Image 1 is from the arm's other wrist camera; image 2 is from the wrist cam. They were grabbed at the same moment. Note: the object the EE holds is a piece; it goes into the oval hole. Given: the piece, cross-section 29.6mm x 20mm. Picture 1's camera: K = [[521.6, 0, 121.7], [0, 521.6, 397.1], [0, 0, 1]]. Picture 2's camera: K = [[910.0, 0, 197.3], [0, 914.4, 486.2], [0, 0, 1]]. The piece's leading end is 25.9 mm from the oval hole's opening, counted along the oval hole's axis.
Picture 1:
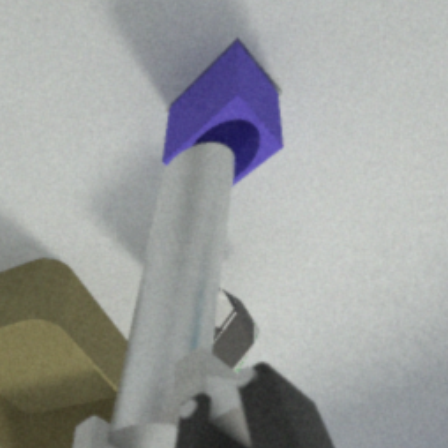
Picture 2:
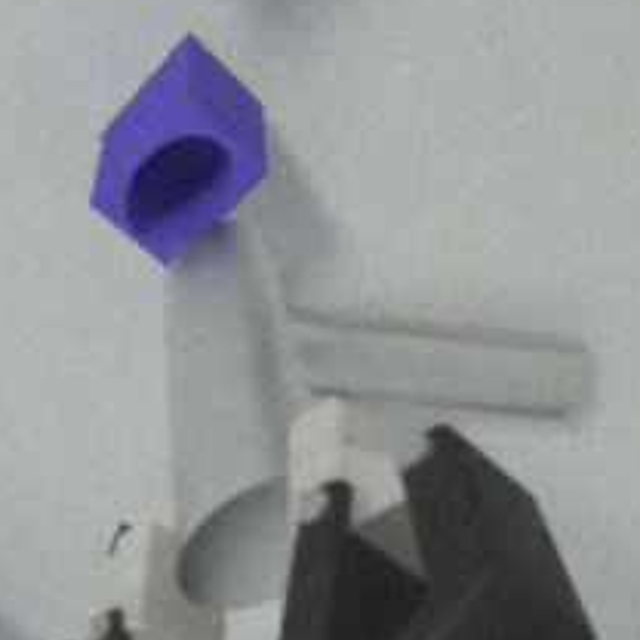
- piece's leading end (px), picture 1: (196, 174)
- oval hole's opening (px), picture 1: (221, 155)
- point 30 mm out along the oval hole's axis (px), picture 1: (220, 202)
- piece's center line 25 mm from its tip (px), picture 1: (187, 227)
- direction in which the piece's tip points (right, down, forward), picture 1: [0.18, -0.88, 0.43]
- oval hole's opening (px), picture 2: (177, 190)
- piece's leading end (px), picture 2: (214, 272)
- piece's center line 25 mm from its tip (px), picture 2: (221, 318)
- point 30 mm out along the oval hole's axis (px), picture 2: (173, 250)
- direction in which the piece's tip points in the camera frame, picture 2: [-0.05, -0.59, 0.81]
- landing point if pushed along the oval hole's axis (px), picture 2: (214, 219)
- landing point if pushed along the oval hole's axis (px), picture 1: (199, 133)
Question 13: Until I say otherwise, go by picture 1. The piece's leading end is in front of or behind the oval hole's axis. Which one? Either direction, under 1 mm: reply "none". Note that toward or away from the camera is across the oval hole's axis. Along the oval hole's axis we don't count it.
in front
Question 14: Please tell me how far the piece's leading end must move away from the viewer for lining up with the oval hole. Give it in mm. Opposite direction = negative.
8.8
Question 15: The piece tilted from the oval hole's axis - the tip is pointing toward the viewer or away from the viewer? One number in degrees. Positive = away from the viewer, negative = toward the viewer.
-7
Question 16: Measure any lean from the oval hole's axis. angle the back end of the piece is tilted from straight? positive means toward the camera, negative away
-7°
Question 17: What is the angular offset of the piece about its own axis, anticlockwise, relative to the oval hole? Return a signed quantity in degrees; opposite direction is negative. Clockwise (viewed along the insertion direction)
0
